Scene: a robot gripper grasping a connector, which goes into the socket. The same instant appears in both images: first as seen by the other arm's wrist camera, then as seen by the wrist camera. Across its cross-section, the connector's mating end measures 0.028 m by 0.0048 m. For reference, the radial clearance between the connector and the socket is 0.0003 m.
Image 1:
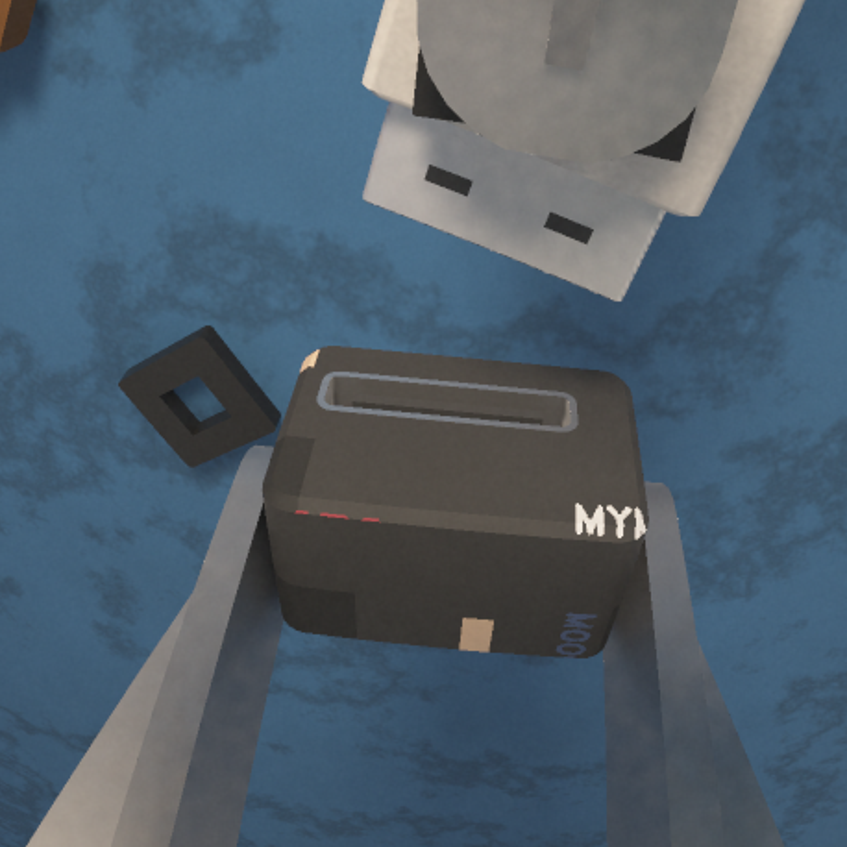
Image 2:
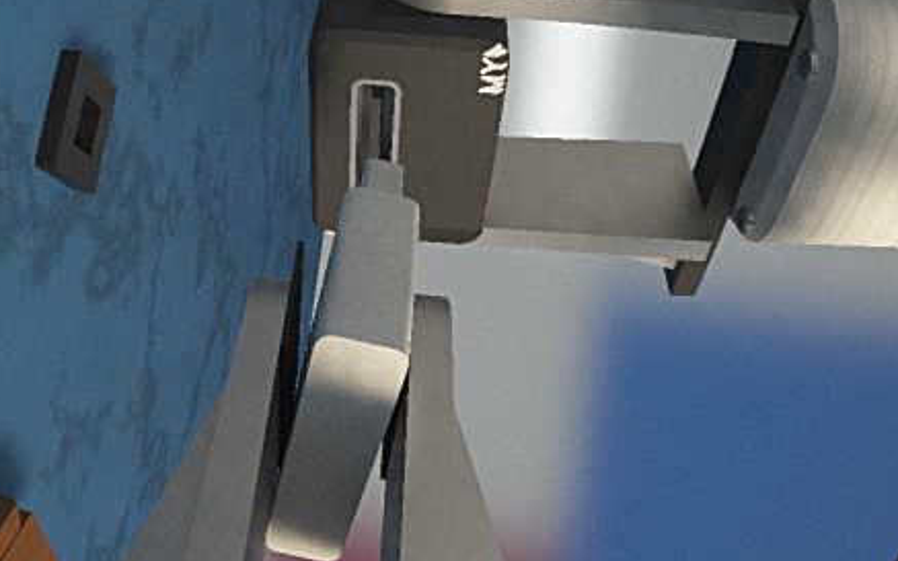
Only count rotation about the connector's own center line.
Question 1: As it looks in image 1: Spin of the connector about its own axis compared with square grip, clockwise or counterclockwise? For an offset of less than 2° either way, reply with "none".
clockwise
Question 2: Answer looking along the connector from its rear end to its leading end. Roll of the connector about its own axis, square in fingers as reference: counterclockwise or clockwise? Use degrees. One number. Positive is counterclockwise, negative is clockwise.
-7.3
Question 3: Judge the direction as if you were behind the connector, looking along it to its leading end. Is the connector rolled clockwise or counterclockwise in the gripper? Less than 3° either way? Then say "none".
clockwise
